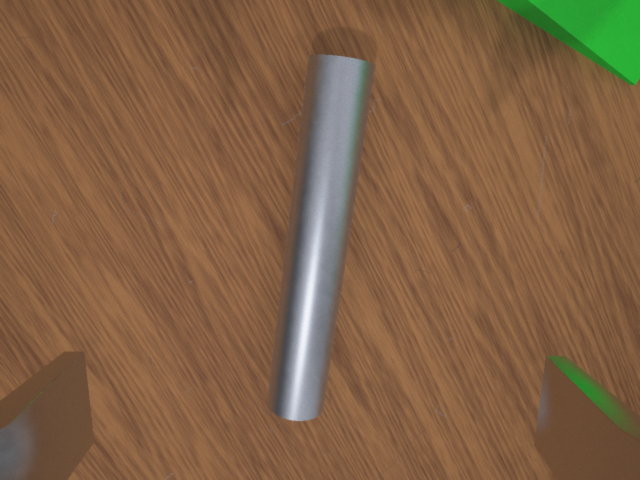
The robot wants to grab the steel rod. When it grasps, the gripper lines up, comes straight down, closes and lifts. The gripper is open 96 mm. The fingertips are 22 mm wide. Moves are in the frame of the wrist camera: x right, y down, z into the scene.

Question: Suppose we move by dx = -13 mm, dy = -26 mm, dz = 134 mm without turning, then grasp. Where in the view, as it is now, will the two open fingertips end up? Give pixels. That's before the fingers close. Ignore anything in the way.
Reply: [194, 254] and [388, 256]

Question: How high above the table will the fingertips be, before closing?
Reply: 11 mm

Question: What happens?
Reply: It's held firmly, and lifts cleanly.

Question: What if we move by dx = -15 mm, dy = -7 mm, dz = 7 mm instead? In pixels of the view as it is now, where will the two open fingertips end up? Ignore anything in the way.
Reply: [37, 355] and [460, 359]
